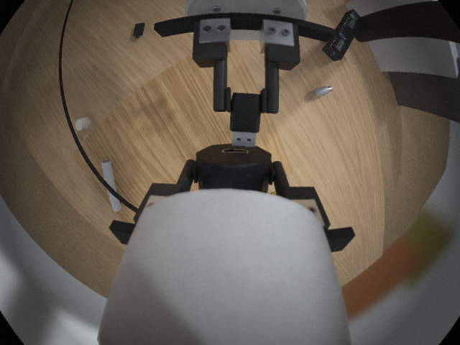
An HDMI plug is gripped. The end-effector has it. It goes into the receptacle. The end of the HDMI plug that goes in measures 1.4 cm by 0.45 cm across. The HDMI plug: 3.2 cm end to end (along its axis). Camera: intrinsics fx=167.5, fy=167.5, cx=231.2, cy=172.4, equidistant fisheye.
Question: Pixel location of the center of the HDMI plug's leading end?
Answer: x=243, y=145

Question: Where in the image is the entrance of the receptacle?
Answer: x=235, y=150

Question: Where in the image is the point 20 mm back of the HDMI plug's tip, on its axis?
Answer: x=245, y=113

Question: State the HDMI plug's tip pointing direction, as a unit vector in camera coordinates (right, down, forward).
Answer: [-0.05, 0.91, 0.42]

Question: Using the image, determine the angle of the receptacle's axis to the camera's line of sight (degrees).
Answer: 73

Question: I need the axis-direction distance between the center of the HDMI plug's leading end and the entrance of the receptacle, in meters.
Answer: 0.0036

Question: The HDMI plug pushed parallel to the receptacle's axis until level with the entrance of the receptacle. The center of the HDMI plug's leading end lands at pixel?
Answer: x=243, y=151

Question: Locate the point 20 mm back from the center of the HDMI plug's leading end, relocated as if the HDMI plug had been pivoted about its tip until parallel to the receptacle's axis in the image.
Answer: x=244, y=113

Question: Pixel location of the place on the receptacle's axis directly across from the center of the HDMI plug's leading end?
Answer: x=235, y=145

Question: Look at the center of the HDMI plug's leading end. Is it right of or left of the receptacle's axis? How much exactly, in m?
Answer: 0.0050 m right

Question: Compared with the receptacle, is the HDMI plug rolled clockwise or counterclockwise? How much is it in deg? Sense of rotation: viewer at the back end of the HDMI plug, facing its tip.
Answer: 0 degrees

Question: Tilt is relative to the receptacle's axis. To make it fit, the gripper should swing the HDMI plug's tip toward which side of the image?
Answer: Right

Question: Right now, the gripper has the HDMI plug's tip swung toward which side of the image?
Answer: Left
